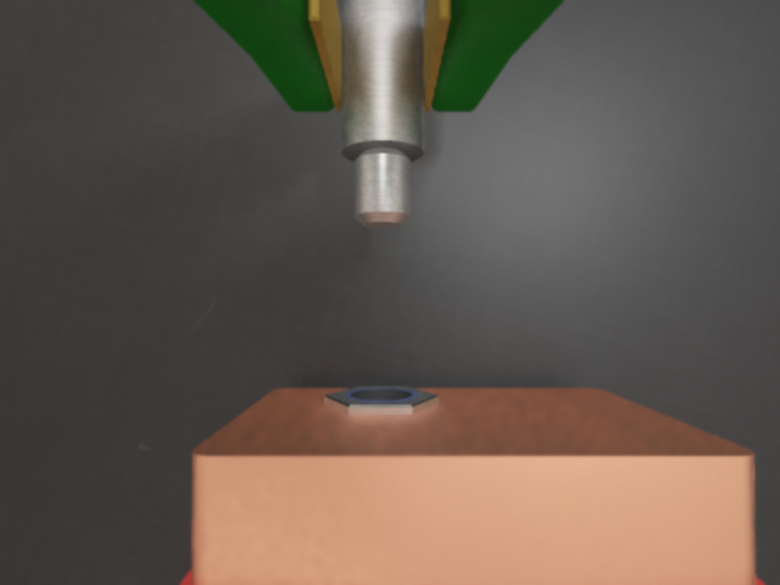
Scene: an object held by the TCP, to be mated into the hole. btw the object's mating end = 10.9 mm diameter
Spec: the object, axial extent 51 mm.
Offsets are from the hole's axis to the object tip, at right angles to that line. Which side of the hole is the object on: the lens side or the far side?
the far side
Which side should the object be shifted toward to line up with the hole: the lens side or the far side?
the lens side
